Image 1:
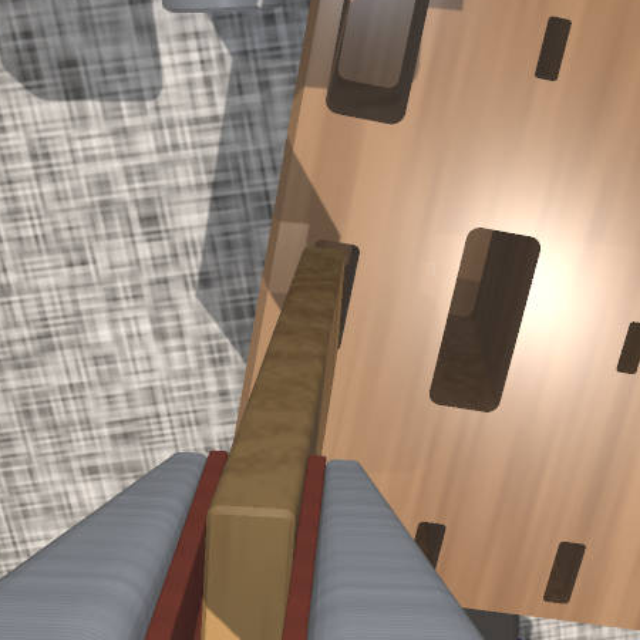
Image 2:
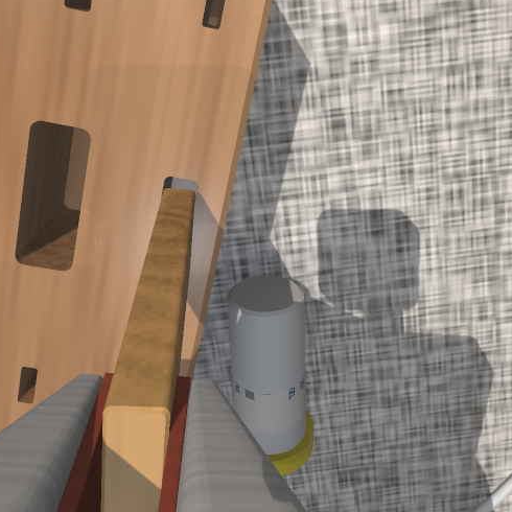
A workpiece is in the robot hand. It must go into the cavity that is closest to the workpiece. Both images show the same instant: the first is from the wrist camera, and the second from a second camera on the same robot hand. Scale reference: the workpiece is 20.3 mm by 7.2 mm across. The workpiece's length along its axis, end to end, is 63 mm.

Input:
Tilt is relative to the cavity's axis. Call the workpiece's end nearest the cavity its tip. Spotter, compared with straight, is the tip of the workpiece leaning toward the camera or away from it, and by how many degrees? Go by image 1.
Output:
Away from the camera, 3°

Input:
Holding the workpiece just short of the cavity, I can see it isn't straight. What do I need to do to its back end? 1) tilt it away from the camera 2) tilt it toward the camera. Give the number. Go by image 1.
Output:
1

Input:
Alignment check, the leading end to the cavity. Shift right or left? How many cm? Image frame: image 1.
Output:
right, 0.11 cm

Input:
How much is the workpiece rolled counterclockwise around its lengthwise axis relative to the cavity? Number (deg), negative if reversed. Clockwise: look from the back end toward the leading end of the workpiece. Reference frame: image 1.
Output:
7

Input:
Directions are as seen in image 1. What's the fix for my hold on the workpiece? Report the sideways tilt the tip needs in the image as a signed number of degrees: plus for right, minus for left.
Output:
-2°
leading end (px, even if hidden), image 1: [320, 303]
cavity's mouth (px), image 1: [327, 296]
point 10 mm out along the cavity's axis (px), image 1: [323, 324]
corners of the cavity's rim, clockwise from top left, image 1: [316, 238], [361, 246], [339, 352], [295, 345]
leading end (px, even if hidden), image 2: [177, 229]
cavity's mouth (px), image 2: [174, 220]
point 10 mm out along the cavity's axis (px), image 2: [169, 237]
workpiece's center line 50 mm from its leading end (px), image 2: [148, 393]
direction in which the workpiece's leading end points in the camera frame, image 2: [-0.07, -0.28, 0.96]
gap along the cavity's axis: 0.38 cm
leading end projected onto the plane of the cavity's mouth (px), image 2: [178, 222]
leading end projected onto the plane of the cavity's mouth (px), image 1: [322, 293]
